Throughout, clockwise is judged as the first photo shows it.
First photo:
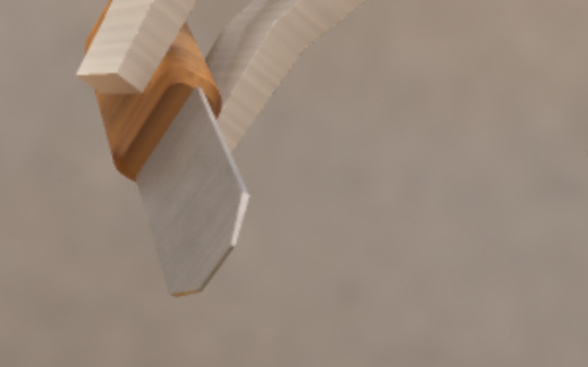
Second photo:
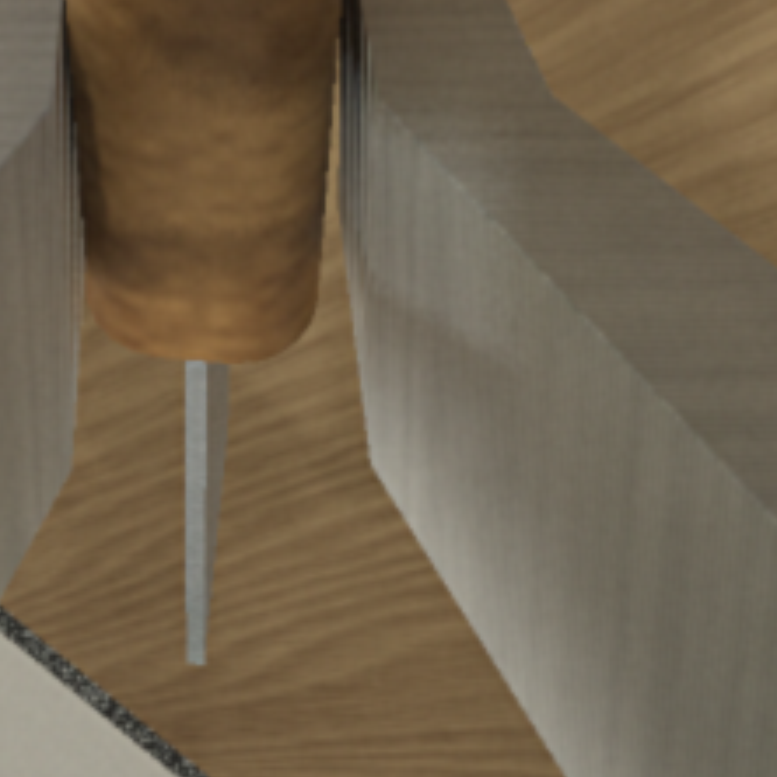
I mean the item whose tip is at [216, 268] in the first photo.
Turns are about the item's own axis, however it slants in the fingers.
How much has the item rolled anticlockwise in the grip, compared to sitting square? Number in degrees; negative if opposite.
7

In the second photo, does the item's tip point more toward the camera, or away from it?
away
